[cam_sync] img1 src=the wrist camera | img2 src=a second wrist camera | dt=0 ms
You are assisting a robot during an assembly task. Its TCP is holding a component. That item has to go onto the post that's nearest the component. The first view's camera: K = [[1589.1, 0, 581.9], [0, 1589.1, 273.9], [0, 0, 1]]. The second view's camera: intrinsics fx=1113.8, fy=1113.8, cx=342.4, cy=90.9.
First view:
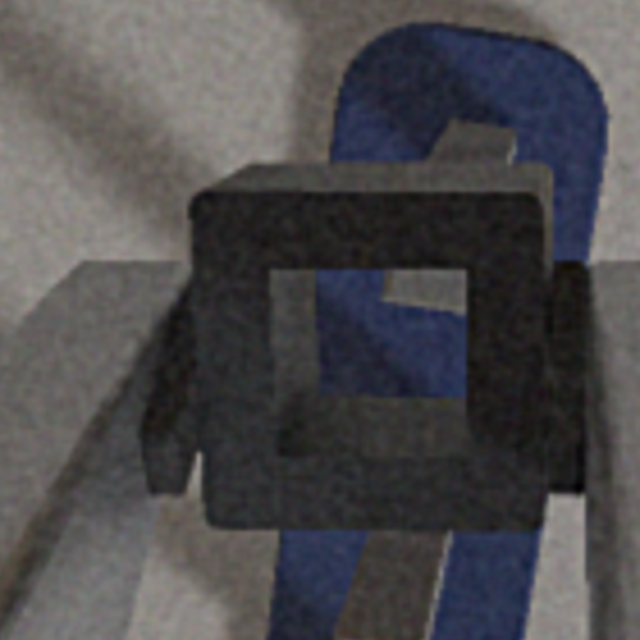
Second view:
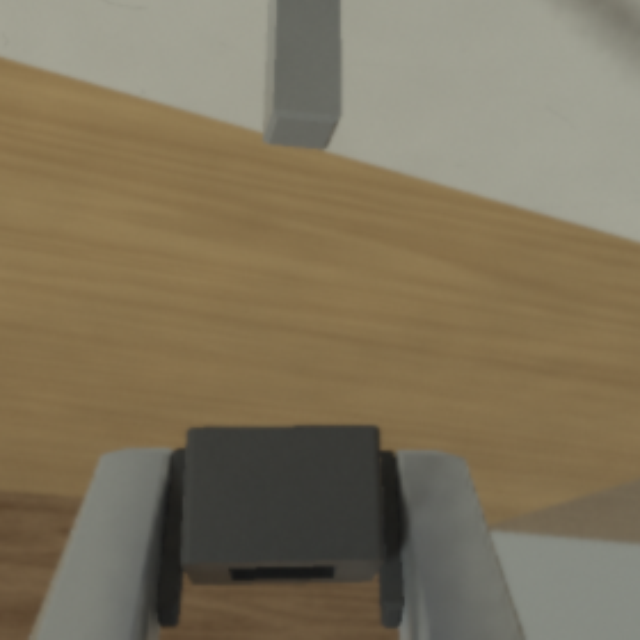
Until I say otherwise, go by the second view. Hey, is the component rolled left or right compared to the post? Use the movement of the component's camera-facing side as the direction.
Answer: left

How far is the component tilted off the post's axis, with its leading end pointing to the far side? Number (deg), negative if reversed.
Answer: -1.5

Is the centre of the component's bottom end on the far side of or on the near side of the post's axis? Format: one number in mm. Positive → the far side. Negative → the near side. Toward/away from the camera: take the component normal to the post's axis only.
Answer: 4

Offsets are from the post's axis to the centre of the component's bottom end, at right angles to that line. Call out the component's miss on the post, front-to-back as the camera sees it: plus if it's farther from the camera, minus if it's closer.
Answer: +4 mm
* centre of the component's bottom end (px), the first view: (400, 314)
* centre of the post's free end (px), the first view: (434, 264)
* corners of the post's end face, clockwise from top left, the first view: (400, 220), (478, 232), (467, 308), (389, 295)
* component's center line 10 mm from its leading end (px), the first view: (376, 354)
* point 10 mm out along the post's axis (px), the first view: (422, 292)
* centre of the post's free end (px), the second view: (301, 134)
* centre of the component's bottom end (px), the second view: (283, 446)
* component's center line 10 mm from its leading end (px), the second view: (283, 548)
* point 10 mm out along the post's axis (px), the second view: (299, 211)
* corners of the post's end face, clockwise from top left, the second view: (277, 117), (334, 123), (323, 149), (268, 144)
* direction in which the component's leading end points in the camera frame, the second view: [-0.02, -0.87, 0.49]
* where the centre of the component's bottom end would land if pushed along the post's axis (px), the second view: (290, 151)
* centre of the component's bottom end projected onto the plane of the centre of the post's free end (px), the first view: (447, 211)
